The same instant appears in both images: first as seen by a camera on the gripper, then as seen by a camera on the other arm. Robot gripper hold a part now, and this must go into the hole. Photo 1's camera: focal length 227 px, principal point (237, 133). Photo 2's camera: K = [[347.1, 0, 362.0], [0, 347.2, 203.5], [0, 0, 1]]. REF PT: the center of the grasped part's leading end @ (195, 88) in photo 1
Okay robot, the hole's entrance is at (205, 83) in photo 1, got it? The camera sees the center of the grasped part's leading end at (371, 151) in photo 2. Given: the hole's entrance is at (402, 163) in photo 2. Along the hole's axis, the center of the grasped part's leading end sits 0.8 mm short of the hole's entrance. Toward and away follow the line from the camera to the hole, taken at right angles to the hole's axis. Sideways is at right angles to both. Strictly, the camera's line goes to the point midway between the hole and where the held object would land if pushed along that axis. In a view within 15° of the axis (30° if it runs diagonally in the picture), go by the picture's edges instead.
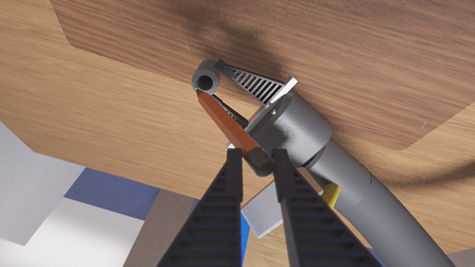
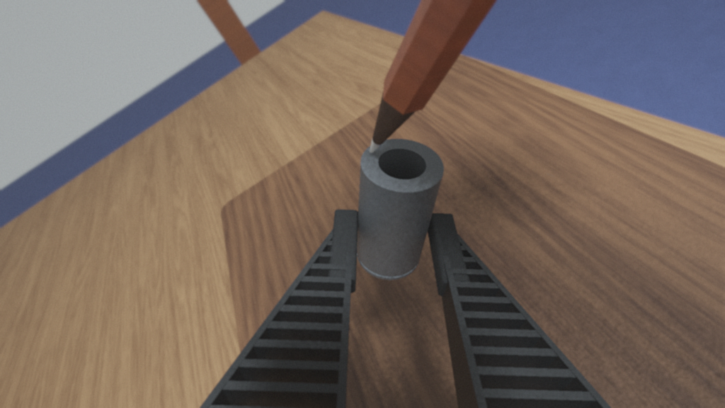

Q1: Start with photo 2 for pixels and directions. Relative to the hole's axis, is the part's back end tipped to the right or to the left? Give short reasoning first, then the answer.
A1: Leading end at (371, 151)
30 mm back along its center line: (414, 75)
If it were straight, that would be at (379, 41)
The difference has a component of 38.5 px to the right
At about 4.74 px/mm, that's 38.5 / 4.74 = 8.1 mm
Its back end leans asin(8.1 / 30) = 16° that way, so its leading end points to the left
=> right
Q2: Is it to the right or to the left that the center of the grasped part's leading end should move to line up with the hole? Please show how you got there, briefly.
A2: Leading end at (371, 151), hole at (402, 163)
Gap along the axis ≈ 0.8 mm
Pushed straight in, it lands at (371, 153)
Its miss has a component of 31.9 px to the left
Scale that way ≈ 3.59 px/mm
Offset = 31.9 / 3.59 = 8.9 mm
=> right
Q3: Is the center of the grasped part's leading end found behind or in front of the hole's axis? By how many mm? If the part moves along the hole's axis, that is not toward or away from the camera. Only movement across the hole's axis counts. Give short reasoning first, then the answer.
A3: Photo 2: leading end at (371, 151), hole at (402, 163)
Photo 1: leading end at (195, 88), hole at (205, 83)
Let g be the gap along the axis, d the offset away from photo 2's camera, and s the offset to the right in photo 2
s ≈ -8.9 mm
In photo 2 it looks 2.0 mm out along the axis: 0.78 g + 0.63 d + 0.04 s = 2.0
In photo 1 it looks -5.7 mm across the axis (right is positive): -0.93 d + 0.36 s = -5.7
Solving: g = 0.9 mm, d = 2.7 mm
=> 2.7 mm behind
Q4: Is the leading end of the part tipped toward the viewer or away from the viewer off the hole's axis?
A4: away
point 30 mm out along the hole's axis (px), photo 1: (200, 95)
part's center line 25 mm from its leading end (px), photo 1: (204, 98)
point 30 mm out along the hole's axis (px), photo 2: (419, 54)
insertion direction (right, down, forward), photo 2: [-0.04, 0.69, 0.72]
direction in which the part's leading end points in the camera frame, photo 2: [-0.27, 0.38, 0.88]
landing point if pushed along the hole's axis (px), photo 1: (195, 88)
